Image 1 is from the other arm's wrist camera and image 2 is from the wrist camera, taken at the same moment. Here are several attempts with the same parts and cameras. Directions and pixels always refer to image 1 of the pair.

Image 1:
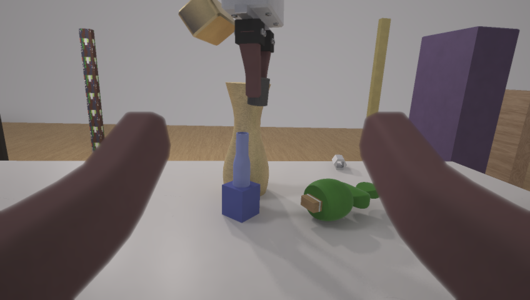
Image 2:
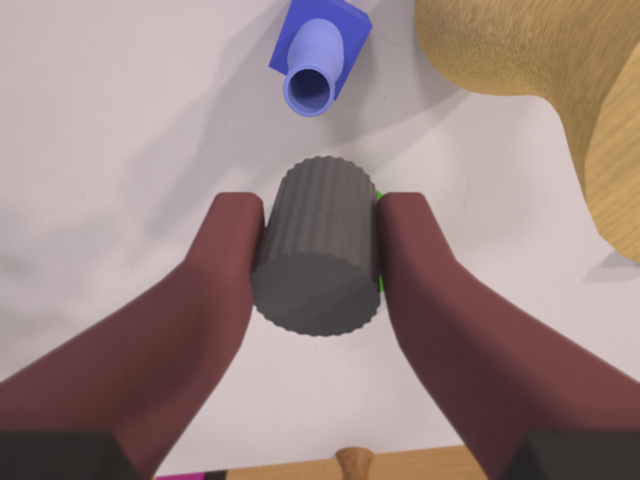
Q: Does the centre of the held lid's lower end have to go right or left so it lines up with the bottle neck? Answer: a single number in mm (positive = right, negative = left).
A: -12.3
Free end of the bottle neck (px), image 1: (242,132)

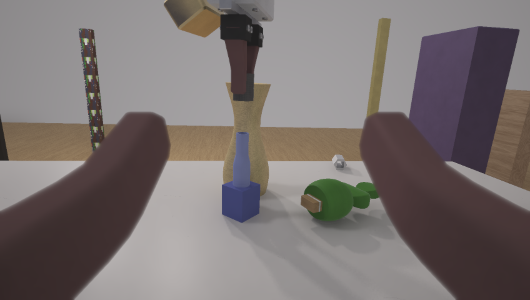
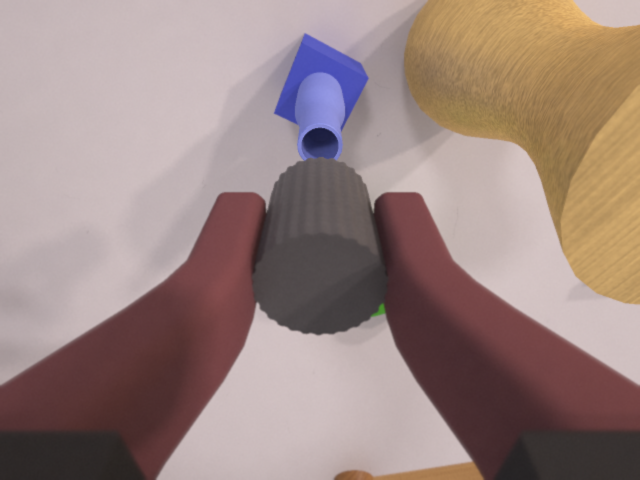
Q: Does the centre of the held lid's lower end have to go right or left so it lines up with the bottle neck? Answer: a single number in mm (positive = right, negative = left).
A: 0.0
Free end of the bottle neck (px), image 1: (242,132)
